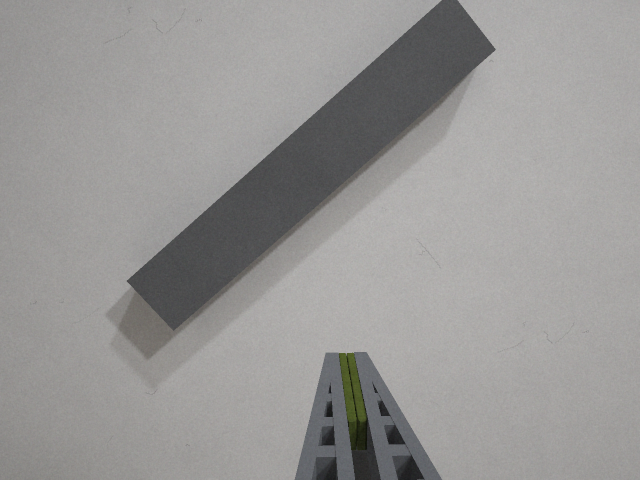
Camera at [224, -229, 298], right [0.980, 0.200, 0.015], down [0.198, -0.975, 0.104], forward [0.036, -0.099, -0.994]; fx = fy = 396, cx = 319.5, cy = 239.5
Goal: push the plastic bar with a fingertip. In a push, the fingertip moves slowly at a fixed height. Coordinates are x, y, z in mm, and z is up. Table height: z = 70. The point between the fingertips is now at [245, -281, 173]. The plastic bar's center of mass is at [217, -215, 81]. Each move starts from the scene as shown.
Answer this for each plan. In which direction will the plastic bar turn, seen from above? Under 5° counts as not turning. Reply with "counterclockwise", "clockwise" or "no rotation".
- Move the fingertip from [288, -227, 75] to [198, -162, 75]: counterclockwise
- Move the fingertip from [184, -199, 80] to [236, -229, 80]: counterclockwise
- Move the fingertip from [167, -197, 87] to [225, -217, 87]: no rotation
